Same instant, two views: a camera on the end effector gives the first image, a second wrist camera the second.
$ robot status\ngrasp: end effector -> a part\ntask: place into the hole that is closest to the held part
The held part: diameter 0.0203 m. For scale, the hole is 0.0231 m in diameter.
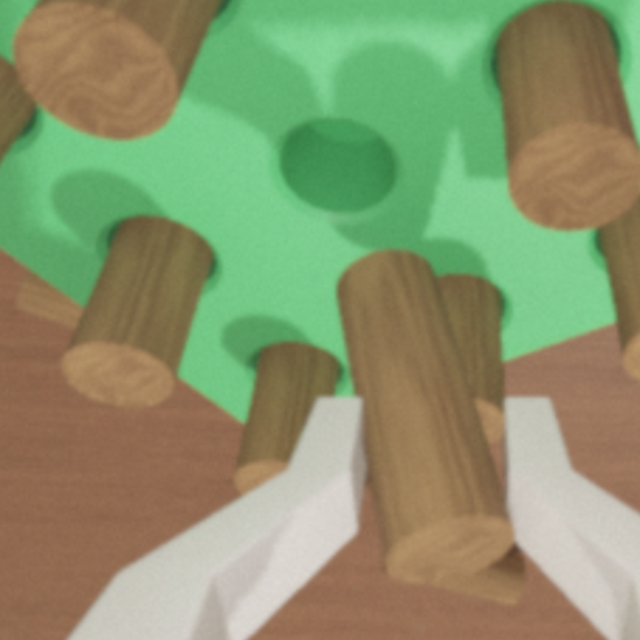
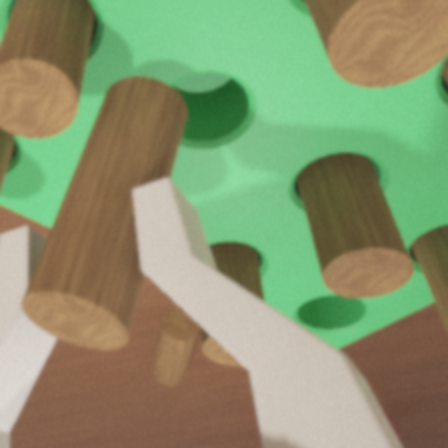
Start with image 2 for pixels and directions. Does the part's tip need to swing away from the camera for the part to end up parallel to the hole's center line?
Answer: yes
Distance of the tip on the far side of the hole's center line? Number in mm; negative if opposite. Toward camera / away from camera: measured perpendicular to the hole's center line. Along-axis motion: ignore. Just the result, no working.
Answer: -12.6
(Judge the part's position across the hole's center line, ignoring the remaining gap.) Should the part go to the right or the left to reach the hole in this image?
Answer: The right
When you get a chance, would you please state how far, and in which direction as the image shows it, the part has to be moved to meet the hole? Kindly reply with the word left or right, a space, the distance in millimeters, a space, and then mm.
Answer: right 14.9 mm
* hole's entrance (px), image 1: (337, 174)
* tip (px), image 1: (386, 286)
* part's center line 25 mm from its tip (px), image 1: (410, 384)
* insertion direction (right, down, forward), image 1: [-0.01, -0.73, 0.68]
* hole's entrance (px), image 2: (204, 112)
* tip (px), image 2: (144, 109)
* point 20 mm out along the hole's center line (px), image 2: (209, 162)
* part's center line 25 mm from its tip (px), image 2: (118, 187)
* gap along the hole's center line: 14.1 mm
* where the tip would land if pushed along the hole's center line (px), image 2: (145, 76)
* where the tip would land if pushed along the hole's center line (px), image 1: (389, 238)
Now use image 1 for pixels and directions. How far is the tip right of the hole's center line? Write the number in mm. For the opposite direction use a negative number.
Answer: 12.0
